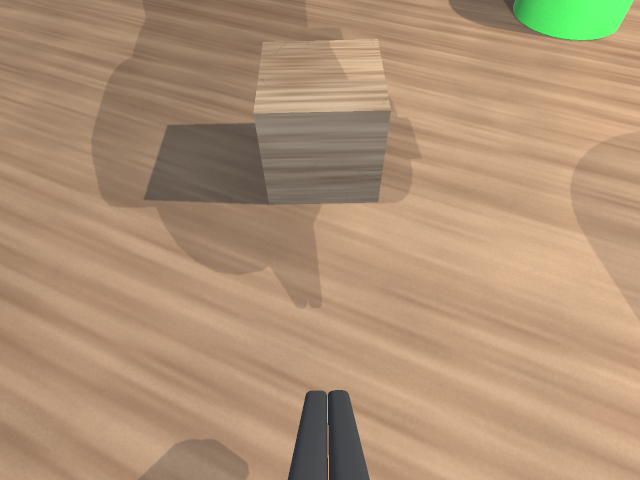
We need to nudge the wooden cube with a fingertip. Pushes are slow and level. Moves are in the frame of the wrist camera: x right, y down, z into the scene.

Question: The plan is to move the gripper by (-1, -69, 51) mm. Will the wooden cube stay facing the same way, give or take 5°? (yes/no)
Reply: yes

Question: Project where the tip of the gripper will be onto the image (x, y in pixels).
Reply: (322, 137)

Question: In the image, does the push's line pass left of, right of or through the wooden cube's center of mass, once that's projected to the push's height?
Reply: Through it
